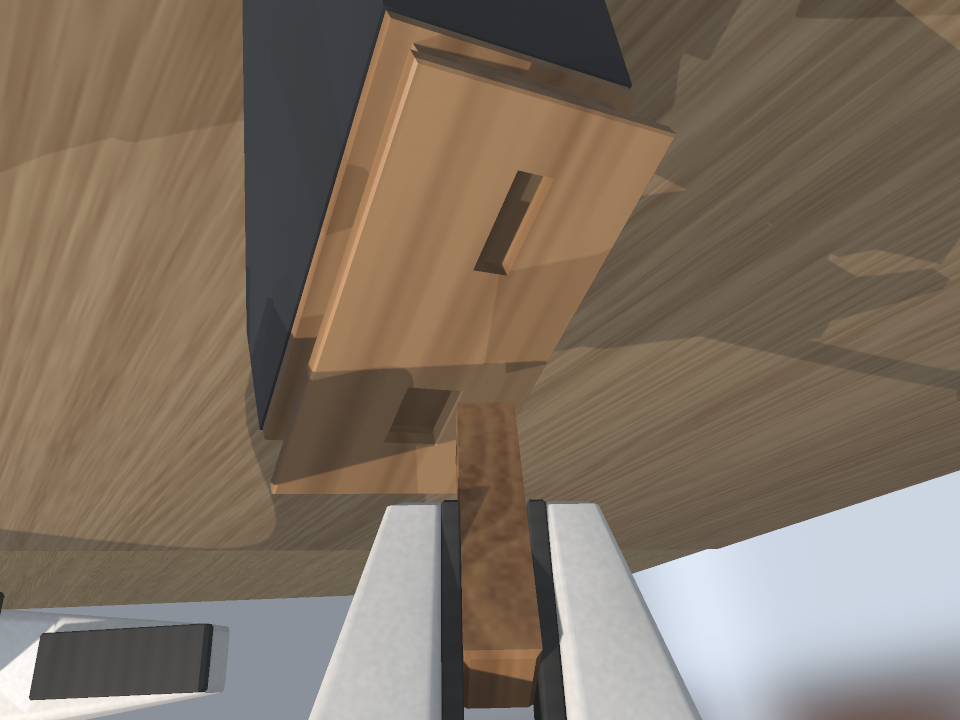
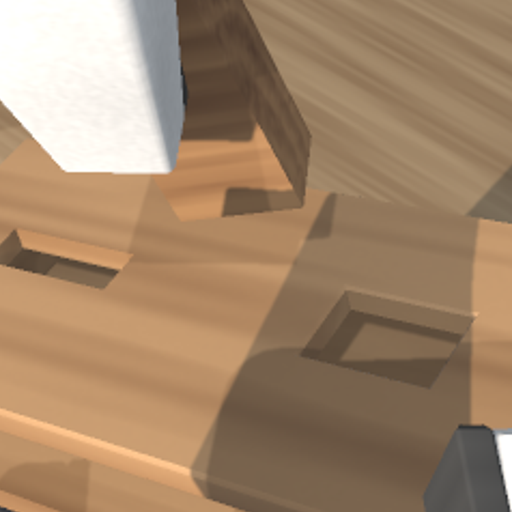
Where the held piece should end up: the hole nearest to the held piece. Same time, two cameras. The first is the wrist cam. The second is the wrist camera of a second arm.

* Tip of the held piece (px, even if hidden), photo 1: (483, 428)
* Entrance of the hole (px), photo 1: (422, 418)
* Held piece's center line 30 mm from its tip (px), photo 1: (496, 620)
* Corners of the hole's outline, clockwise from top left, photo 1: (408, 388), (461, 392), (435, 445), (384, 443)
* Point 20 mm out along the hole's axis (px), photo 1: (457, 520)
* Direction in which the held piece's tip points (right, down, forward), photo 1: [-0.04, -0.63, 0.78]
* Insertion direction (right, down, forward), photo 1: [-0.30, -0.67, 0.68]
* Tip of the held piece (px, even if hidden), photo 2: (248, 183)
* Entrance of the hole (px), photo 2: (385, 334)
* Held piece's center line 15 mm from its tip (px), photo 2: (186, 73)
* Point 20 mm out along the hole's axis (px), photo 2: (341, 150)
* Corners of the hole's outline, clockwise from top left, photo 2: (345, 287), (473, 315), (428, 386), (297, 353)
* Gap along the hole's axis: 13.1 mm
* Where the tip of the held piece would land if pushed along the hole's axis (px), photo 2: (280, 295)
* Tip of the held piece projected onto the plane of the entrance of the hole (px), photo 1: (457, 366)

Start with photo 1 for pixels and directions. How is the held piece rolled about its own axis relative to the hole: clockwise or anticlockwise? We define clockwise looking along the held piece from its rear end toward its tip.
Anticlockwise

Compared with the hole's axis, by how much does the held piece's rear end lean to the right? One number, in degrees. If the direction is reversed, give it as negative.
-13

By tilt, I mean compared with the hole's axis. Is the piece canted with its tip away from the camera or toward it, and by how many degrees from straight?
Tip away from the camera, 8°

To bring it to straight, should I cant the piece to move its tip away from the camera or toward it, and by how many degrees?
Tip toward the camera, 8°

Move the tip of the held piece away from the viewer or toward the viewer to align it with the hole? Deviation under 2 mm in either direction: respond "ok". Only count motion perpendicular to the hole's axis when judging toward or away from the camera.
Away

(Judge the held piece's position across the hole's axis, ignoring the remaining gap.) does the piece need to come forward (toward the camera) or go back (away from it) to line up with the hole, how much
back, 8.6 mm
